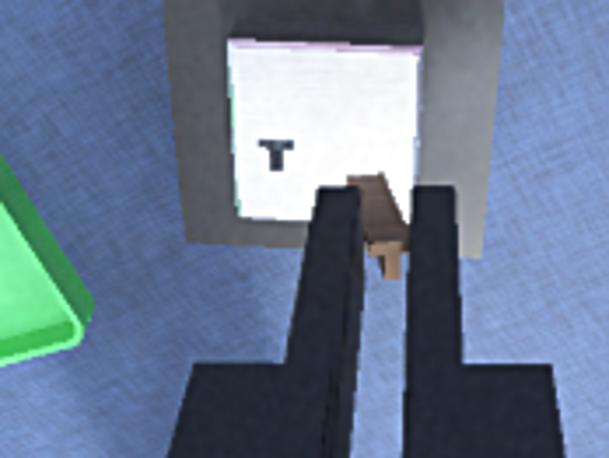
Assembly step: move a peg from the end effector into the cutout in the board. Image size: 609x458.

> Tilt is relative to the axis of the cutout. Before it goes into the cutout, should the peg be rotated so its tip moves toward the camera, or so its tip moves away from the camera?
It should be rotated so its tip moves toward the camera.

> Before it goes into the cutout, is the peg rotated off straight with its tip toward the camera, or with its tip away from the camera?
It's rotated with its tip away from the camera.

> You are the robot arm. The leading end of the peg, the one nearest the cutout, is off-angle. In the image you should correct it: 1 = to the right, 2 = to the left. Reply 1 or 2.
1

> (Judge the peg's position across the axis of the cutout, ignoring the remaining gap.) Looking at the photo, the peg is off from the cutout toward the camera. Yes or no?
Yes

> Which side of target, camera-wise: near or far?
Near.

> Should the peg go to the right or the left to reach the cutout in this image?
The left

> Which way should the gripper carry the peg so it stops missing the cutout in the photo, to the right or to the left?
It should carry it to the left.
